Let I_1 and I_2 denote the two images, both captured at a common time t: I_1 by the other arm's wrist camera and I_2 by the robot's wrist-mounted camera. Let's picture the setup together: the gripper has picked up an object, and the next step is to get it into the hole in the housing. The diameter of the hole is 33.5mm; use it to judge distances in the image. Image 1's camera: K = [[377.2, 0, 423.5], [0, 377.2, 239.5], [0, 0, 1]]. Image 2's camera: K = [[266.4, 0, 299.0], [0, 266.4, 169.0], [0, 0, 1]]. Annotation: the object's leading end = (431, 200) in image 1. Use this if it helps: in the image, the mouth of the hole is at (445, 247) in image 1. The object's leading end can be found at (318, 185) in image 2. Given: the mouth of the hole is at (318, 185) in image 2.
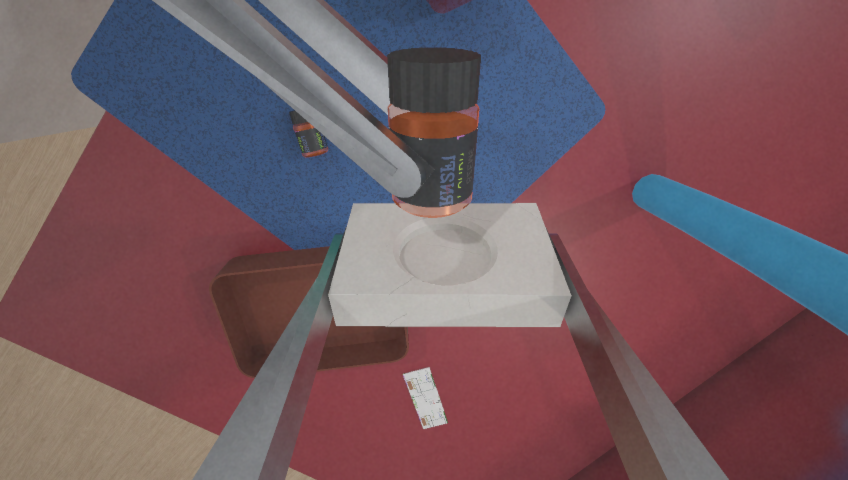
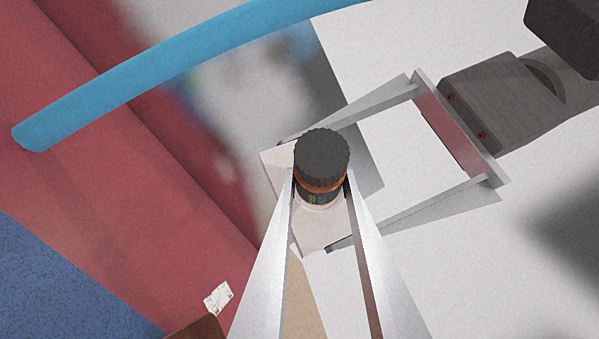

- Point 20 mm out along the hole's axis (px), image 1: (446, 201)
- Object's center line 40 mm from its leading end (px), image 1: (433, 74)
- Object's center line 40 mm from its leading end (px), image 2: (321, 156)
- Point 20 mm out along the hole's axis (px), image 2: (322, 173)
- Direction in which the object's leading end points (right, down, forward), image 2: [0.03, 0.39, 0.92]
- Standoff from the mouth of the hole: 17 mm
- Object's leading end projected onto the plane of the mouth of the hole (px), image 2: (315, 194)
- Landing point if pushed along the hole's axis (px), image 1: (431, 238)
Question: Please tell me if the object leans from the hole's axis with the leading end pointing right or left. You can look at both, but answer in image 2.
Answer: Right
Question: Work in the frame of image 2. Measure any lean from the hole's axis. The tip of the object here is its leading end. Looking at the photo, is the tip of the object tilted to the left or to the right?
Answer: To the right.
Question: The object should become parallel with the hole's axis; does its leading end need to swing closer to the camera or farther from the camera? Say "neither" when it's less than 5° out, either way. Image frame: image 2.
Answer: neither
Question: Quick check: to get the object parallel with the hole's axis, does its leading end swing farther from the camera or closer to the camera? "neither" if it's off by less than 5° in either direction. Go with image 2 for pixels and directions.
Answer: neither
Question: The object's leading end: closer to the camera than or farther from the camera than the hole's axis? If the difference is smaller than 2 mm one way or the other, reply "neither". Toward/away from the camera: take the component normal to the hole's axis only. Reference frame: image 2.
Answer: Closer
